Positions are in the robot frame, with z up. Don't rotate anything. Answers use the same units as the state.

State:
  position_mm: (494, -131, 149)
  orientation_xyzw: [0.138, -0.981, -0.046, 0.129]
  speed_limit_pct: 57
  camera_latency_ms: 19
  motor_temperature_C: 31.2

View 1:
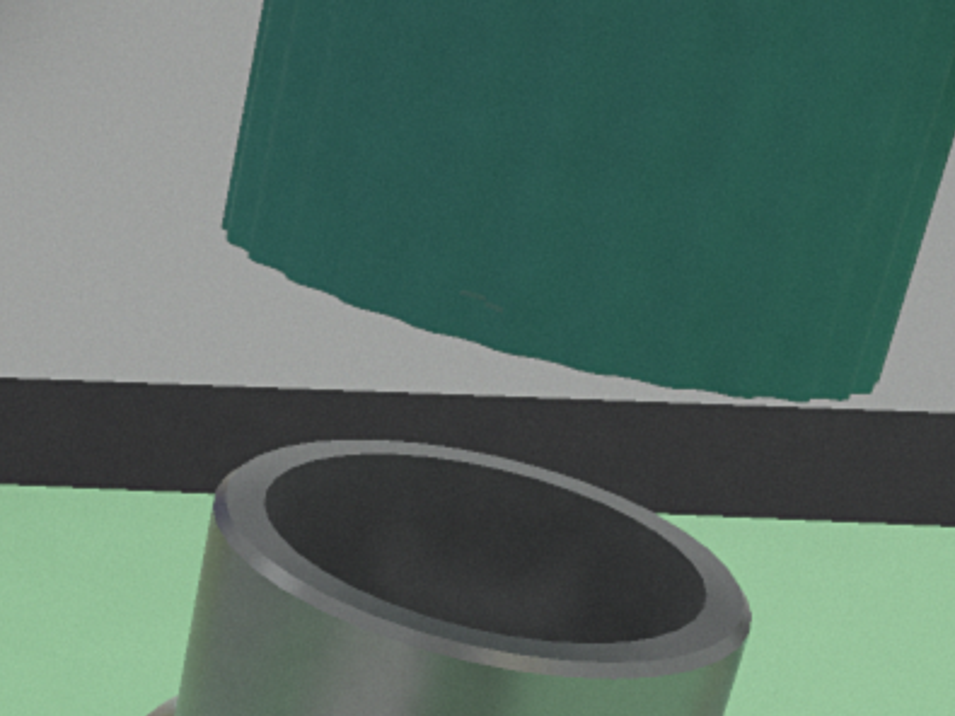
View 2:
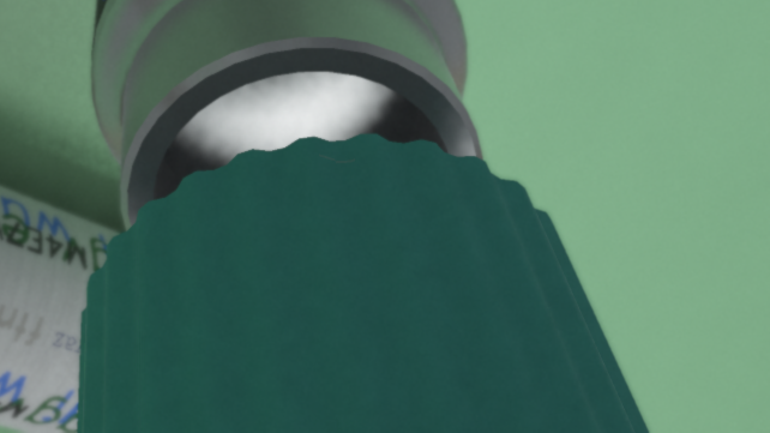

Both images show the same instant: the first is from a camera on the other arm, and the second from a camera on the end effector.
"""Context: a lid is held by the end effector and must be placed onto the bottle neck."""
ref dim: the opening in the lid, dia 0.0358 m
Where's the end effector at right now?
(494, -131, 149)
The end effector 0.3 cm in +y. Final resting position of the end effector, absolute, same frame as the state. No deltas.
(494, -128, 149)
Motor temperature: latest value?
31.2 C
